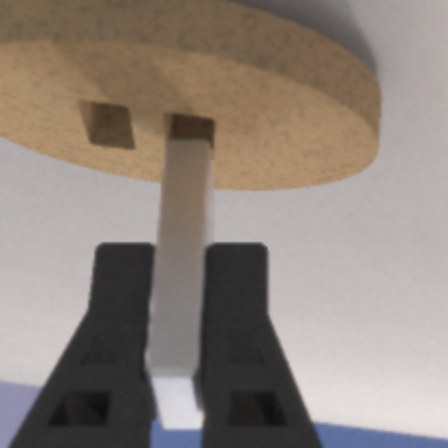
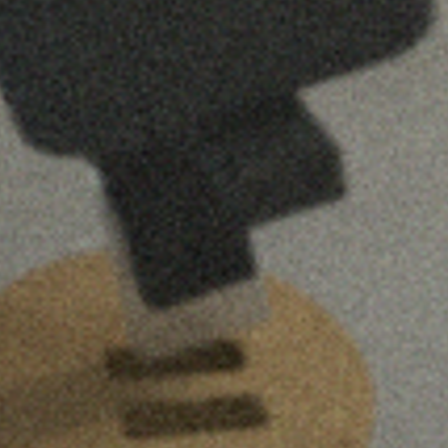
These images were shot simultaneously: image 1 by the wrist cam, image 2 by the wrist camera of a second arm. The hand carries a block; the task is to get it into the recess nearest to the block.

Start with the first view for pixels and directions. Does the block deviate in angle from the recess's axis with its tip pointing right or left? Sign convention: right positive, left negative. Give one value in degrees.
-5
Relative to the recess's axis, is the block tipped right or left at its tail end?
Right
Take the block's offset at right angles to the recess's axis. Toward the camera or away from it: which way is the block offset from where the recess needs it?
Away
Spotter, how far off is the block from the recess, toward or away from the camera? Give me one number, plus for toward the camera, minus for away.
-4 mm
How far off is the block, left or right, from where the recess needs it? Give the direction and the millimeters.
1 mm right
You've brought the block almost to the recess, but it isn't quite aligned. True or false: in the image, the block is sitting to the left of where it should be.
False
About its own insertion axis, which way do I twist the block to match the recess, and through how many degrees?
Clockwise, through 5 degrees.
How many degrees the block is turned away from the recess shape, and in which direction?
5° counterclockwise
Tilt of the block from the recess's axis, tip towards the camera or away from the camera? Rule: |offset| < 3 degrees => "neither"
Away
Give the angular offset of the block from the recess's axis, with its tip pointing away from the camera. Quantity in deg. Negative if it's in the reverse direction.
15
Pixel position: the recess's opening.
[189, 138]
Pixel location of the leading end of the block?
[191, 171]
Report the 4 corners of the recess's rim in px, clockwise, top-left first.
[163, 110], [215, 118], [212, 161], [166, 155]
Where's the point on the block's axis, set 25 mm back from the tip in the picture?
[179, 361]
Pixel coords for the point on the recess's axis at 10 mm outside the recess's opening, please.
[177, 212]
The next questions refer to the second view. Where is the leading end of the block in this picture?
[202, 334]
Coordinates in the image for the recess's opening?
[174, 359]
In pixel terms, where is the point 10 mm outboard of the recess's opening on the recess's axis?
[180, 303]
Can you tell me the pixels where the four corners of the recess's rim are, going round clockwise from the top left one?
[99, 349], [238, 337], [250, 370], [108, 382]
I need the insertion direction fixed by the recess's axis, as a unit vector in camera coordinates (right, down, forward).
[-0.02, 0.77, 0.64]
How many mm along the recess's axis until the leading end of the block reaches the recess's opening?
3 mm
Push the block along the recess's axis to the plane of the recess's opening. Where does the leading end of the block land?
[199, 353]
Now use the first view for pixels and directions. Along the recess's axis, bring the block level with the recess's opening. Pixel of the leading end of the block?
[195, 146]
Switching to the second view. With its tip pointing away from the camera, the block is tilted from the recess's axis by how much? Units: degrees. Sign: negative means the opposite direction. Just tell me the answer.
-1
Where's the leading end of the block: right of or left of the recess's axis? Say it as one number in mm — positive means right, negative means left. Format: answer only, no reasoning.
3
